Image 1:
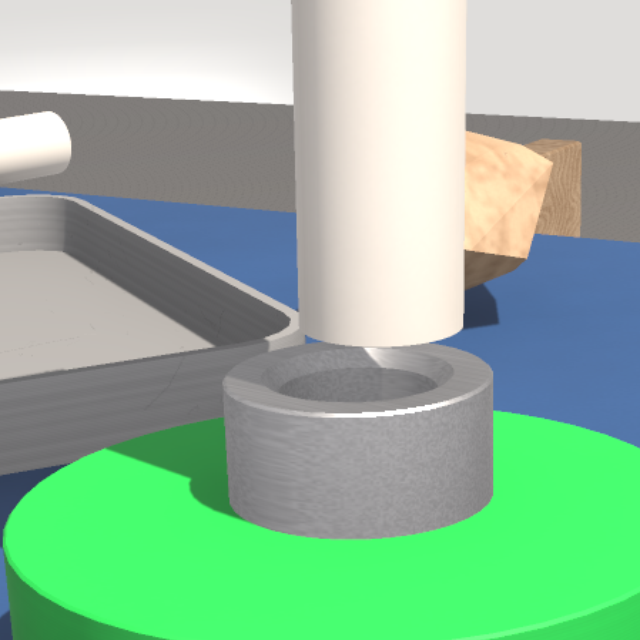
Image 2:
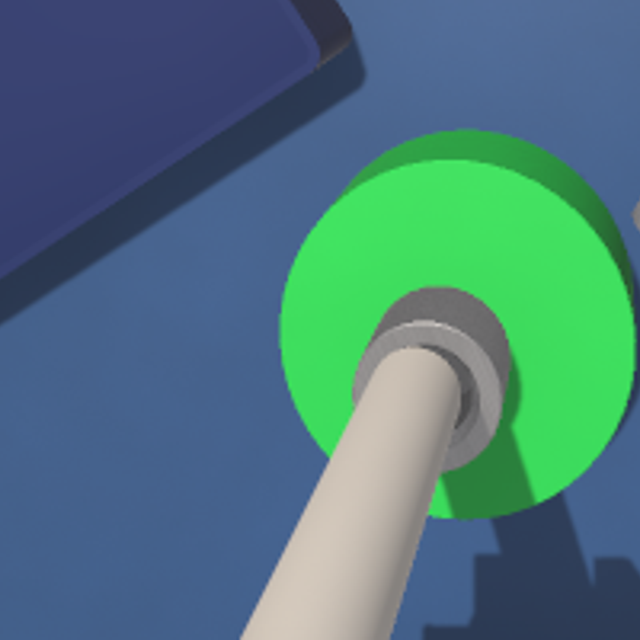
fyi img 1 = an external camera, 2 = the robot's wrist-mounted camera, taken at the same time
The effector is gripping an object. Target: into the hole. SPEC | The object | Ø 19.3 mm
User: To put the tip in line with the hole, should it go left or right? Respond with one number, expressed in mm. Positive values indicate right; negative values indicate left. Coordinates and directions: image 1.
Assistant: -3.0

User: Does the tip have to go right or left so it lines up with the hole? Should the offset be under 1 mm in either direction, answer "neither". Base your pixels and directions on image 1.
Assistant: left

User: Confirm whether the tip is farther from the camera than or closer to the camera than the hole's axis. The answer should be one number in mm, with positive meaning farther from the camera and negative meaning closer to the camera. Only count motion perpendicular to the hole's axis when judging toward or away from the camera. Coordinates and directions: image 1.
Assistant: -4.9

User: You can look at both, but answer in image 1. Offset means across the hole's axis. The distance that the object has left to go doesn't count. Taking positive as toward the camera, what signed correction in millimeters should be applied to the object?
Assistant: -4.9 mm

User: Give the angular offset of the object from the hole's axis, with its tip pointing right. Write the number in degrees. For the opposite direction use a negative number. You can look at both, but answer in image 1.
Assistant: -1
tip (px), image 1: (381,324)
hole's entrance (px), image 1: (357,373)
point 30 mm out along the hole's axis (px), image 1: (349,123)
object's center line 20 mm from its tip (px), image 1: (379,153)
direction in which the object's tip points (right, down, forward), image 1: [0.03, 0.93, 0.37]
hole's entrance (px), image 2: (426,398)
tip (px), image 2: (415,394)
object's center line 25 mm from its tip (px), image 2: (378,485)
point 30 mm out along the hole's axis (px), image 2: (387,509)
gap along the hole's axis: 7.3 mm
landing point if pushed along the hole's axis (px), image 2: (423,372)
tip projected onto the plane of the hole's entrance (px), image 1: (382,384)

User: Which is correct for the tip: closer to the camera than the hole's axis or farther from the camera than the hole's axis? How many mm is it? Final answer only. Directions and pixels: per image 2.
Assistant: 5.2 mm closer

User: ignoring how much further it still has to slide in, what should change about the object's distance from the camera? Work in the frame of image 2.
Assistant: make it farther
